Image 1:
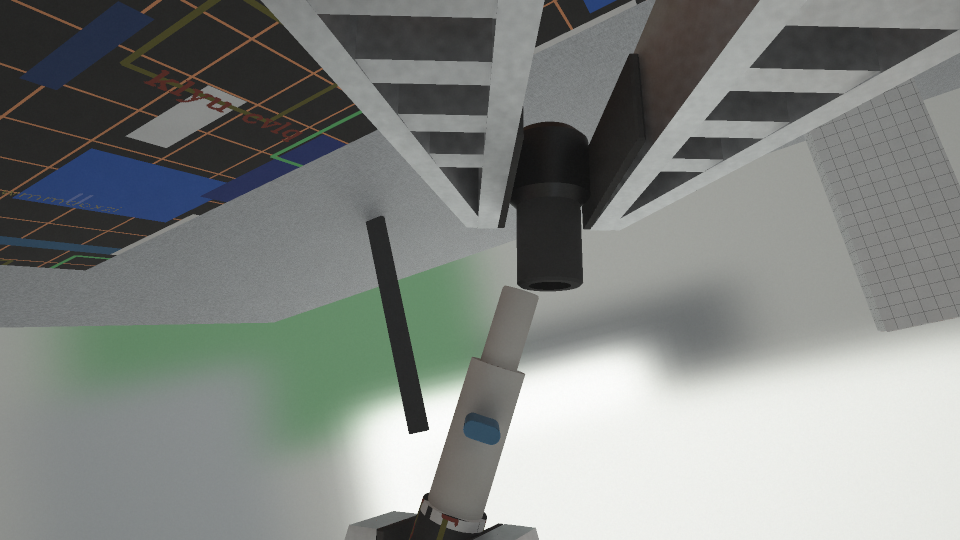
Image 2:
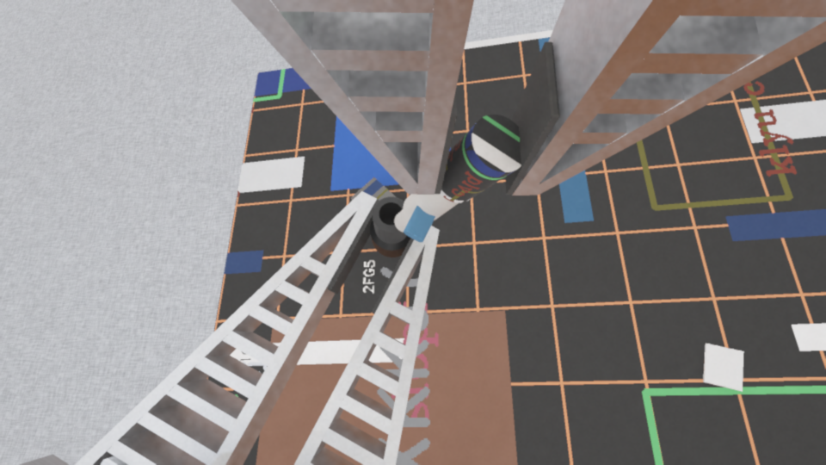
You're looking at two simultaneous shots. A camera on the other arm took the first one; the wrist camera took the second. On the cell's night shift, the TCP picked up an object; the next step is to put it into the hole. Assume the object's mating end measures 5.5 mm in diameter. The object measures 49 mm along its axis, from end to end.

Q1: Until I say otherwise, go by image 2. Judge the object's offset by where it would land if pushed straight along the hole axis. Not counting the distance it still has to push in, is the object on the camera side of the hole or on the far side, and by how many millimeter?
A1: On the camera side, 3 mm.
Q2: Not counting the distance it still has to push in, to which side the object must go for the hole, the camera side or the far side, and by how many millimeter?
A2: To the far side, 3 mm.
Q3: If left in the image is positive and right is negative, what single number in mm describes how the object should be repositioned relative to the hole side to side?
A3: +3 mm
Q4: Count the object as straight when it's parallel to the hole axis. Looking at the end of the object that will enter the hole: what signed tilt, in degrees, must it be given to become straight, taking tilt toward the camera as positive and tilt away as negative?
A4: 2°
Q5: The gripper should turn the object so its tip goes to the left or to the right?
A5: So the tip goes to the right.
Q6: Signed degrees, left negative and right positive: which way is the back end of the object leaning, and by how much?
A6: +18°
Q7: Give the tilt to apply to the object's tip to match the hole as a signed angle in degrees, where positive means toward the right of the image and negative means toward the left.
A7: +18°
